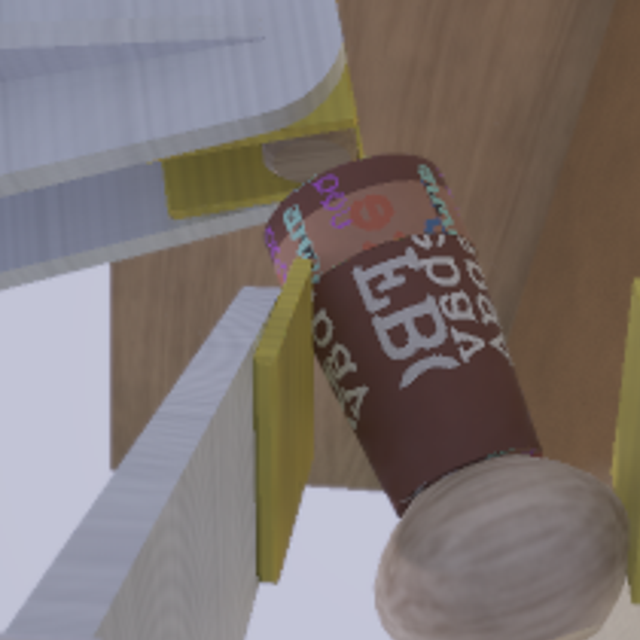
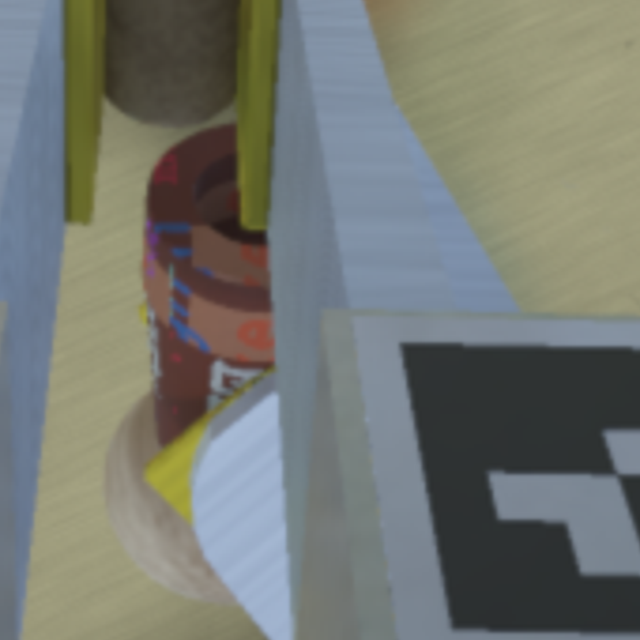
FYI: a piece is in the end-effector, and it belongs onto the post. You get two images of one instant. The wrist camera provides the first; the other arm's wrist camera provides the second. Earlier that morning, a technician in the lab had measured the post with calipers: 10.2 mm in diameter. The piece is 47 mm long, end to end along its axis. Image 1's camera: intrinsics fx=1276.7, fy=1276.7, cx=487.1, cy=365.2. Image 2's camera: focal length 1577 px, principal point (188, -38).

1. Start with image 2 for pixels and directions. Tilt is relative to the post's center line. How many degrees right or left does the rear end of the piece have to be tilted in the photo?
2° right.

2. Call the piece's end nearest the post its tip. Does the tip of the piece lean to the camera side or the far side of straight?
It leans to the camera side, by 14°.

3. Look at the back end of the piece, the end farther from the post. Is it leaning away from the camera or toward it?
Away

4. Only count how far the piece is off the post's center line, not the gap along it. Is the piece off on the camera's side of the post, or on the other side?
the other side

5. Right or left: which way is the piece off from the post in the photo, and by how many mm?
Right, 7.4 mm

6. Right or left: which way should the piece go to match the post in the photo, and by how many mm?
Left, 7.4 mm

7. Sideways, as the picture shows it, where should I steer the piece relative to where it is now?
Further left
